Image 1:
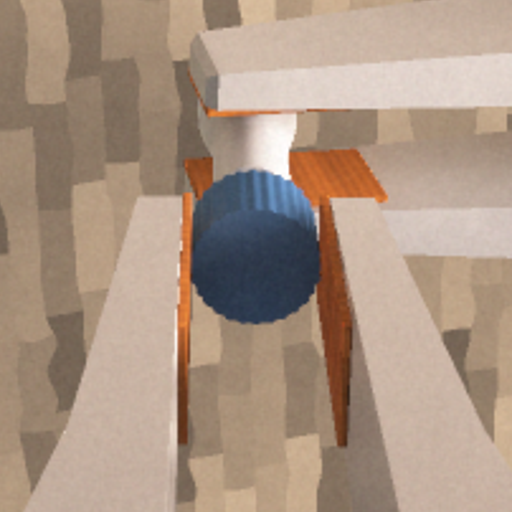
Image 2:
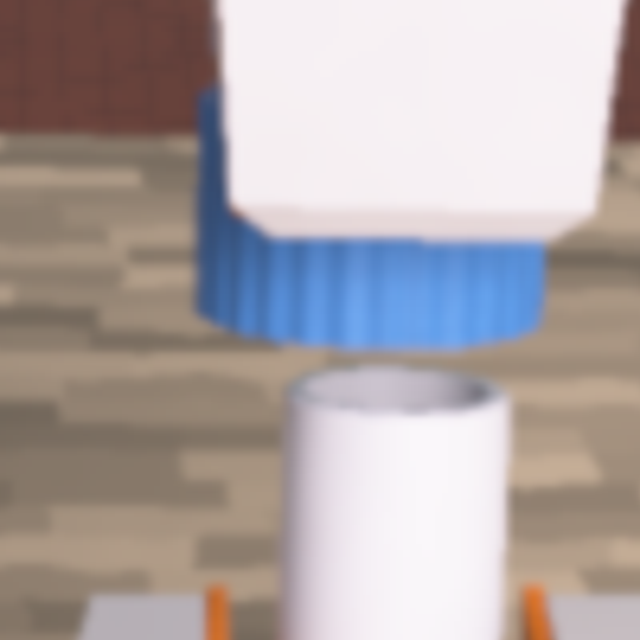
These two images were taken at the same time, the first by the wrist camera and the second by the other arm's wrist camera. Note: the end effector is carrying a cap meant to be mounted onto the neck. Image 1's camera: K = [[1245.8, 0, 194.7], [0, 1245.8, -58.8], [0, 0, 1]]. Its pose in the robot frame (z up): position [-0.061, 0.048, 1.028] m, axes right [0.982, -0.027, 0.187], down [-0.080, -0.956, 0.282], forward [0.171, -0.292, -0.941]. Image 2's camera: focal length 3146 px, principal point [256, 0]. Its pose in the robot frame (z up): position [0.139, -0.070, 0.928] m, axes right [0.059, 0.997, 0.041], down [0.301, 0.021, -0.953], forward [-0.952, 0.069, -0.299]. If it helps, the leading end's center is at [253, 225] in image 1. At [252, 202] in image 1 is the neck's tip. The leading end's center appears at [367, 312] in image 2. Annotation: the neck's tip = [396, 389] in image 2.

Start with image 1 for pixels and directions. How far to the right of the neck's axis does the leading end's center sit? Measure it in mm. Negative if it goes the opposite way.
-0.2
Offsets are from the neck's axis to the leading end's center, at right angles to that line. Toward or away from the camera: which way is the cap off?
Away from the camera
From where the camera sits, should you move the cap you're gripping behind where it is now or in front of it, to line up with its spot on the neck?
In front
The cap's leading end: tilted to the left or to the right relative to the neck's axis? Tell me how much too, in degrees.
0°
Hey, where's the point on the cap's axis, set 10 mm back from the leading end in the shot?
[255, 260]
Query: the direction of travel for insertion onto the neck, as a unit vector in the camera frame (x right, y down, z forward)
[0.01, -0.29, 0.96]
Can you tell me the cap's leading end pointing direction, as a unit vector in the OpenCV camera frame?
[0.01, -0.29, 0.96]
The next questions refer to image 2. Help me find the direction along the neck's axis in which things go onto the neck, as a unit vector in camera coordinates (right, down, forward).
[-0.03, 0.99, 0.10]
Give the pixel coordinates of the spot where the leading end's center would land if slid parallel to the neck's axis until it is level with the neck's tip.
[364, 388]
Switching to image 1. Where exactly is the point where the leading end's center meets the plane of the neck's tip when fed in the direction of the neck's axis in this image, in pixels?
[252, 212]
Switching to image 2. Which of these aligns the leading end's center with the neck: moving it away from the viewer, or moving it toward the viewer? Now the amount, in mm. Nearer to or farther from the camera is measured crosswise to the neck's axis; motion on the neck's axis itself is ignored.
away, 0.1 mm
